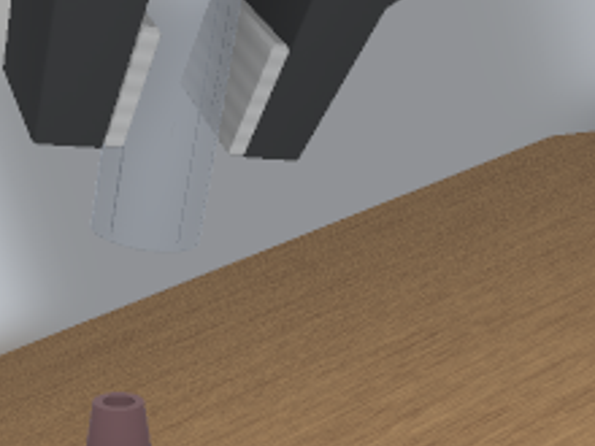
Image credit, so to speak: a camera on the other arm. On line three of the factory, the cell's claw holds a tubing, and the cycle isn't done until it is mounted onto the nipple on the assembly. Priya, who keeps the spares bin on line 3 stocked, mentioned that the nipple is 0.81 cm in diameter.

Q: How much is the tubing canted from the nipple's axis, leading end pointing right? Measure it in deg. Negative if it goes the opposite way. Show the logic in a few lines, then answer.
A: Leading end at [144, 235]
20 mm back along its center line: [169, 73]
If it were straight, that would be at [145, 70]
The difference has a component of 24.1 px right
At about 8.42 px/mm, that's 24.1 / 8.42 = 2.9 mm
Its rear end leans asin(2.9 / 20) = 8° that way, so its leading end points left
=> -8

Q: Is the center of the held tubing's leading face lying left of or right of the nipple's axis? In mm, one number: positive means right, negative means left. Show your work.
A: Leading end at [144, 235], nipple at [118, 401]
Gap along the axis ≈ 20.3 mm
Pushed straight on, it lands at [144, 394]
Its miss has a component of 25.7 px right
Scale that way ≈ 8.04 px/mm
Offset = 25.7 / 8.04 = 3.2 mm
=> 3.2

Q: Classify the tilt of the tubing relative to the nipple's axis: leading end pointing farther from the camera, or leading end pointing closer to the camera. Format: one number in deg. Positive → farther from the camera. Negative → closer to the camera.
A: 7

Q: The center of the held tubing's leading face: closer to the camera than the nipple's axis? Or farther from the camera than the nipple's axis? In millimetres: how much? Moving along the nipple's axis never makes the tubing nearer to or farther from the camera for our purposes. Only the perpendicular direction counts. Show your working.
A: Leading end at [144, 235], nipple at [118, 401]
Gap along the axis ≈ 20.3 mm
Pushed straight on, it lands at [144, 394]
Its miss has a component of 6.6 px farther from the camera
Scale that way ≈ 2.85 px/mm
Offset = 6.6 / 2.85 = 2.3 mm
=> 2.3 mm farther

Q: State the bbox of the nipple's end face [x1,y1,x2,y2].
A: [92, 392, 144, 410]

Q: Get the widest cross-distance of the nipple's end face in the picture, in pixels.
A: 51

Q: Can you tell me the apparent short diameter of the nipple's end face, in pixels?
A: 18

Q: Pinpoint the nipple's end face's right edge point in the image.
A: [144, 401]

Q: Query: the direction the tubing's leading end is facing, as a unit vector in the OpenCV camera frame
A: [-0.14, 0.96, 0.23]
